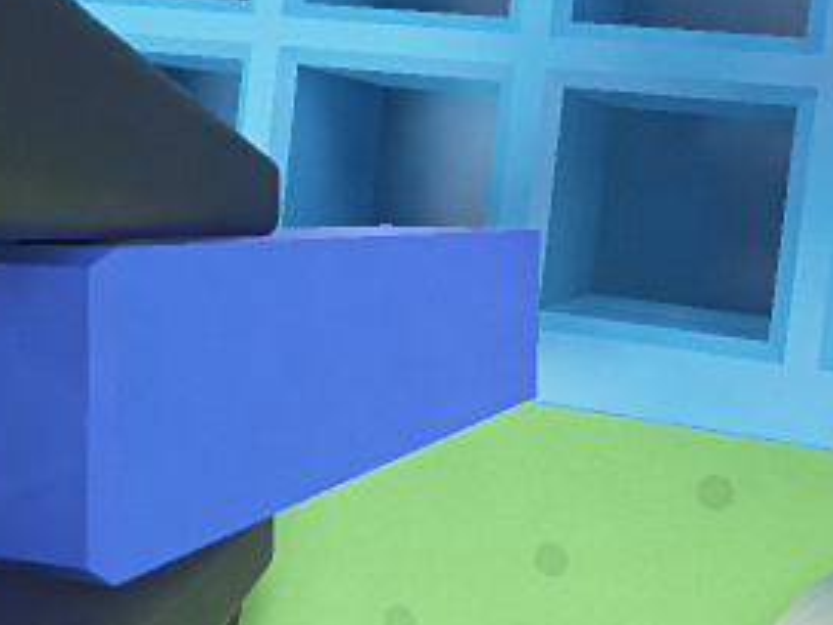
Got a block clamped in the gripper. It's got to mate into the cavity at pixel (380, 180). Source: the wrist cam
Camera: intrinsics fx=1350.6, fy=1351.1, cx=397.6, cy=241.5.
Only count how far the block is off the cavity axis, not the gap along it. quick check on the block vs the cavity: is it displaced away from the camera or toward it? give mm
toward the camera, 10.5 mm
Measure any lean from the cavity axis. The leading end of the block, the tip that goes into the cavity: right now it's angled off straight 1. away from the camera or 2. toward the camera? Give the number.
2
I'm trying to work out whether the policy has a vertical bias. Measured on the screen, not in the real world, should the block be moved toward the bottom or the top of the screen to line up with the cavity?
Top
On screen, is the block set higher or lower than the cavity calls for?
lower
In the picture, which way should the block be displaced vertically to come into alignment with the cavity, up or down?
Up
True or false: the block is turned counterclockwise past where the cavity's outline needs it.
True
